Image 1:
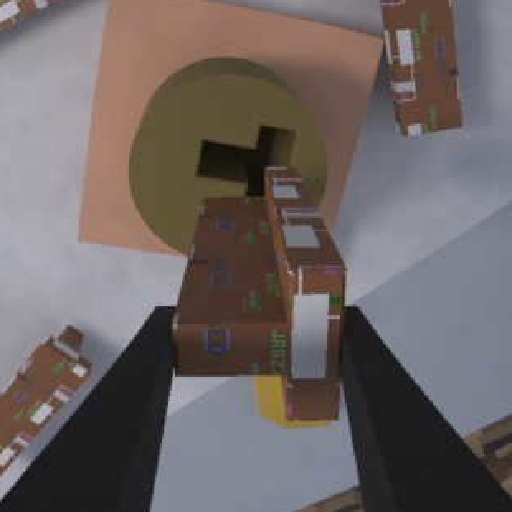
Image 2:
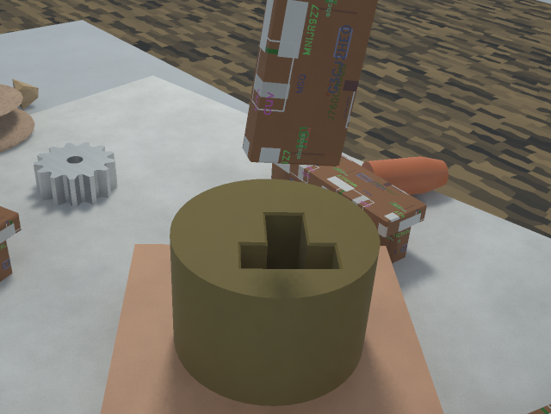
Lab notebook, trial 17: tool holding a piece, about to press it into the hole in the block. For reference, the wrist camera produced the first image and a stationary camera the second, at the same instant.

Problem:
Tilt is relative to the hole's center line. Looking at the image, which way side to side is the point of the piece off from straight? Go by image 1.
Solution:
Right
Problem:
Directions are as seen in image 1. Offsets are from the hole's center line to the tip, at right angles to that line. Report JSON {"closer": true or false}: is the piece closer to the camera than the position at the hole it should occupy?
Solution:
{"closer": false}
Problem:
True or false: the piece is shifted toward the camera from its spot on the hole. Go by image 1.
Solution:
False
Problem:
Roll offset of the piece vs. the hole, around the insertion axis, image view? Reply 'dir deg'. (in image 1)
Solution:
ccw 12
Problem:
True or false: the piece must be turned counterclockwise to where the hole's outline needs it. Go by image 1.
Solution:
False
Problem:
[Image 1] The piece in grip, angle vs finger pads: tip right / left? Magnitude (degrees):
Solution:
Left, 1 degree
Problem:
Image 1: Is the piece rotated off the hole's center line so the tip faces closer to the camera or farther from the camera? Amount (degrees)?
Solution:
Farther, 9 degrees
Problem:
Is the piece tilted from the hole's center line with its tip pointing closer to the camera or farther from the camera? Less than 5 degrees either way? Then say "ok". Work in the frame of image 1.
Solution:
Farther
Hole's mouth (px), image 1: [244, 166]
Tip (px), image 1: [249, 211]
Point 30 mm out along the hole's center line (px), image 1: [249, 188]
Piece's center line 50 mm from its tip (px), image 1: [251, 247]
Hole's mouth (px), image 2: [287, 238]
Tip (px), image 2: [281, 146]
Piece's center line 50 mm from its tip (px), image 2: [306, 16]
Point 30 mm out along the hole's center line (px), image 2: [291, 176]
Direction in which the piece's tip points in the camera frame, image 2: [-0.17, 0.88, 0.44]
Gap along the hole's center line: 43 mm
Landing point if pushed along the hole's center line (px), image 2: [275, 238]
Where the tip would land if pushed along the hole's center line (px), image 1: [242, 176]
